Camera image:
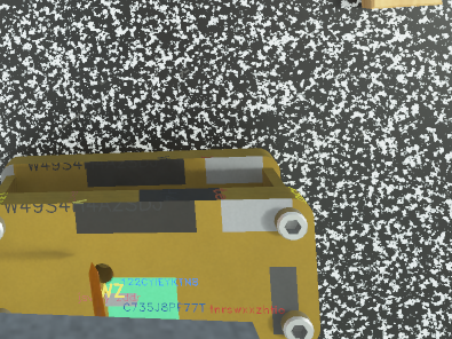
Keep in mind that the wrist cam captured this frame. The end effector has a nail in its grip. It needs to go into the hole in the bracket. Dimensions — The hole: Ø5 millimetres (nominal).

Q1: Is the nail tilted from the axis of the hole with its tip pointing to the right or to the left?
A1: Left
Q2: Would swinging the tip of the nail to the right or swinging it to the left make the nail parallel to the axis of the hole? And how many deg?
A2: Right, 13 degrees
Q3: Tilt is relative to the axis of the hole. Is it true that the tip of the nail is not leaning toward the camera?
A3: Yes
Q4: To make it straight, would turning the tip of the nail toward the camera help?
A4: Yes
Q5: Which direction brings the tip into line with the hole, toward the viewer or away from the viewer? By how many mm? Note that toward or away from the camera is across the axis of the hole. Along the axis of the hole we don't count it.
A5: Away, 4.5 mm
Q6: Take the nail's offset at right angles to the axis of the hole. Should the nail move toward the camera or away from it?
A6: away
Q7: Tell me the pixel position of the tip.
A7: [91, 263]
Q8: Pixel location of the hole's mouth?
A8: [102, 274]
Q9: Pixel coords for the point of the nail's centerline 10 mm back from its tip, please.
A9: [97, 296]
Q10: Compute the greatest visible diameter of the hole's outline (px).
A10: 21 px
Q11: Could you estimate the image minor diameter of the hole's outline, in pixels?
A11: 19 px
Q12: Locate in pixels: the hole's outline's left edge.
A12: [92, 271]
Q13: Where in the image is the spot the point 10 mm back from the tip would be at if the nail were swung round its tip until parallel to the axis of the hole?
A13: [86, 297]
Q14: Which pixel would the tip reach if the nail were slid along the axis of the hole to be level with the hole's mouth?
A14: [93, 254]
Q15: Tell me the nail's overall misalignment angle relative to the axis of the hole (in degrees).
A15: 13 degrees
